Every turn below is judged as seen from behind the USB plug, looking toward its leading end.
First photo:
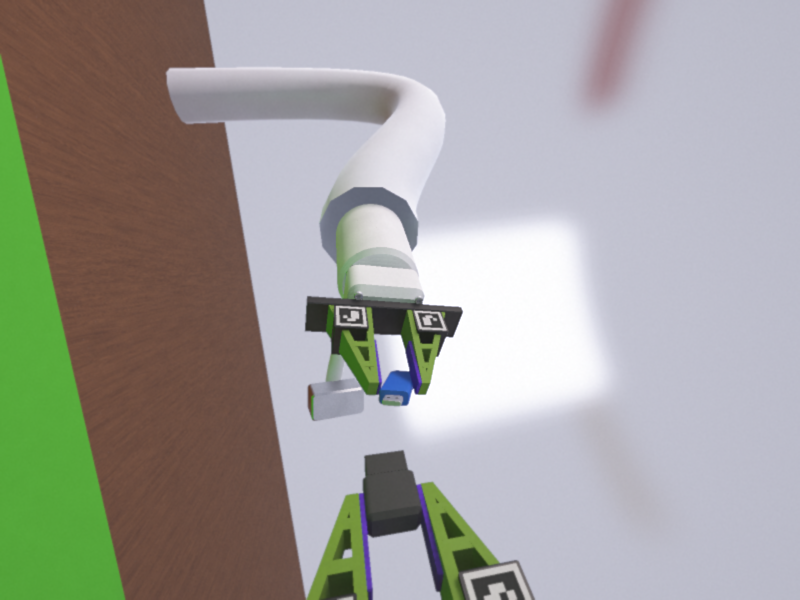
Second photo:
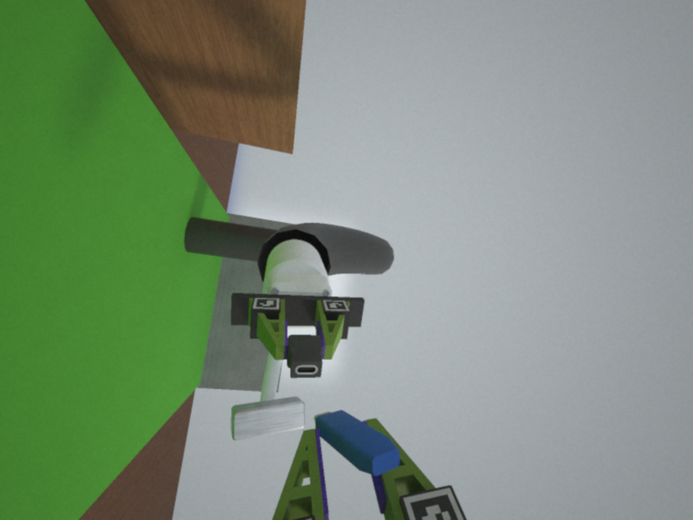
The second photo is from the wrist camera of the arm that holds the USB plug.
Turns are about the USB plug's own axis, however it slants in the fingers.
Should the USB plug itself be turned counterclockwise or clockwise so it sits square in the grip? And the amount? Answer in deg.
3° counterclockwise
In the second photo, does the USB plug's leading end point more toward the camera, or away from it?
away
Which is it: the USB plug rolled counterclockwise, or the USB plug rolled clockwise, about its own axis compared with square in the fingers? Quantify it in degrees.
3° clockwise
